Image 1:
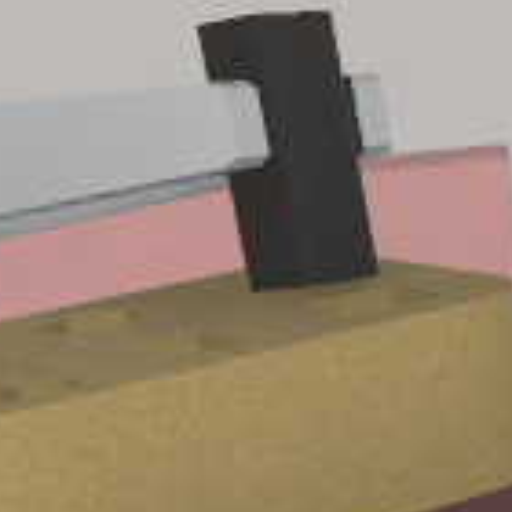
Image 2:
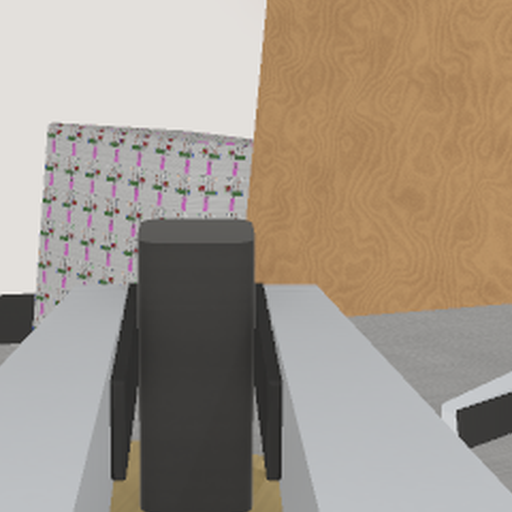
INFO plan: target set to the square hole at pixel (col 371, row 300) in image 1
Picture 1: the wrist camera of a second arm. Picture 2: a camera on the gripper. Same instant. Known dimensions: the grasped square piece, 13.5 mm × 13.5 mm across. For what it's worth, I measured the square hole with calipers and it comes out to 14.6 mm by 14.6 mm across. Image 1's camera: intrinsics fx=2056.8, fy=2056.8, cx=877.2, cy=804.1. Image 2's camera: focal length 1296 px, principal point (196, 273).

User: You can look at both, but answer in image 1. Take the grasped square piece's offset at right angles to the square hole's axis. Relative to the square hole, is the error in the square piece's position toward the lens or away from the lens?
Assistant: Away from the lens
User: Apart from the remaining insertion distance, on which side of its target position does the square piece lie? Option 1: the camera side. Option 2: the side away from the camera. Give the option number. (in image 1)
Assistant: 2
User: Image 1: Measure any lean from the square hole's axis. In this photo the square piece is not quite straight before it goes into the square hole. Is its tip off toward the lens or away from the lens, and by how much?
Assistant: Toward the lens, 8°
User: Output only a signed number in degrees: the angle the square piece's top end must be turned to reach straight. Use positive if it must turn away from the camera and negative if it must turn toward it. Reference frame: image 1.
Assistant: -8
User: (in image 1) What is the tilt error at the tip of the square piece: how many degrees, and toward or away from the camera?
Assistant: 8° toward the camera
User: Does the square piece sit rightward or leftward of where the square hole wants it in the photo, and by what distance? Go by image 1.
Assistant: Leftward, 6.7 mm
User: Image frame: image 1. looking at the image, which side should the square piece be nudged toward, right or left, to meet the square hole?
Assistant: right
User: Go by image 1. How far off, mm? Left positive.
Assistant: 6.7 mm
